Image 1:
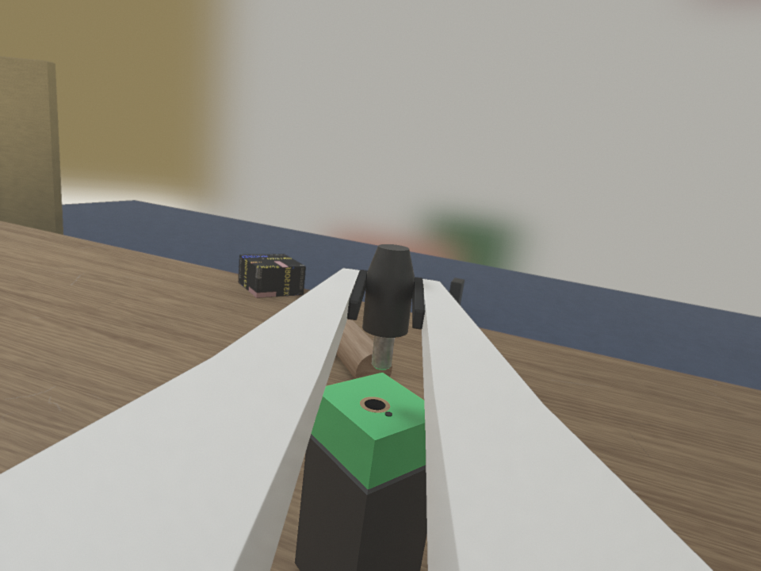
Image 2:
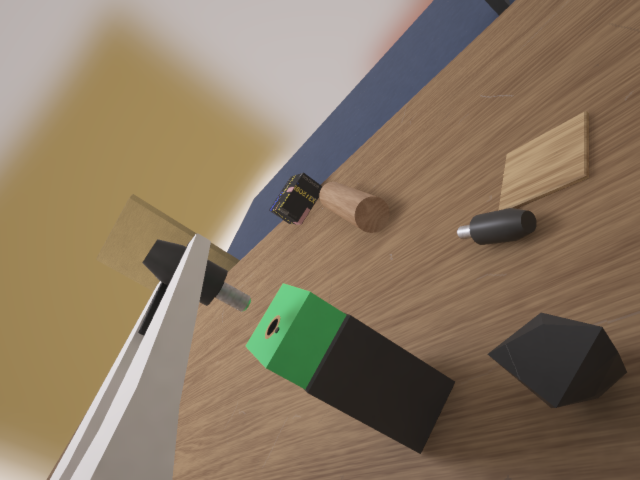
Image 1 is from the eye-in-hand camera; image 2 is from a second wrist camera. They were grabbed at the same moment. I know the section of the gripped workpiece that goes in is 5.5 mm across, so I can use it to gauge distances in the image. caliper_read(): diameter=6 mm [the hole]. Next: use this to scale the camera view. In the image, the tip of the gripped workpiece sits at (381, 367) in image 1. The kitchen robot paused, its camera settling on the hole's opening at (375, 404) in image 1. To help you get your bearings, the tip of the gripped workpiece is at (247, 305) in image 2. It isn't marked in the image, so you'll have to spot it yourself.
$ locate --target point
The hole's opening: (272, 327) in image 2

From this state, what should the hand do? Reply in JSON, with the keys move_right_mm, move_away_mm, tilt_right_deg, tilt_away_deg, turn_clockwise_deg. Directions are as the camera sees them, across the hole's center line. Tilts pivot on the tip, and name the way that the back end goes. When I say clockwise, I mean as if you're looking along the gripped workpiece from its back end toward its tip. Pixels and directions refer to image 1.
{"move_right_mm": -0.3, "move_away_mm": -2.5, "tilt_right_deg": 2, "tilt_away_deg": 0, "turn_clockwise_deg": 0}
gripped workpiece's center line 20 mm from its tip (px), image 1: (388, 296)
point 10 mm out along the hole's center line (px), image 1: (379, 371)
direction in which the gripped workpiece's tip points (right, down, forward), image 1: [-0.09, 0.96, 0.26]
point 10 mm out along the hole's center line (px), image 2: (245, 311)
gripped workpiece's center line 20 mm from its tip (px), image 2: (190, 273)
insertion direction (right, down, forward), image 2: [0.78, 0.54, 0.31]
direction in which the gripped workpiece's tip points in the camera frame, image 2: [0.80, 0.52, 0.30]
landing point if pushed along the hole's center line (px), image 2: (274, 320)
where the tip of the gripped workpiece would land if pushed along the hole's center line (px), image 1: (376, 400)
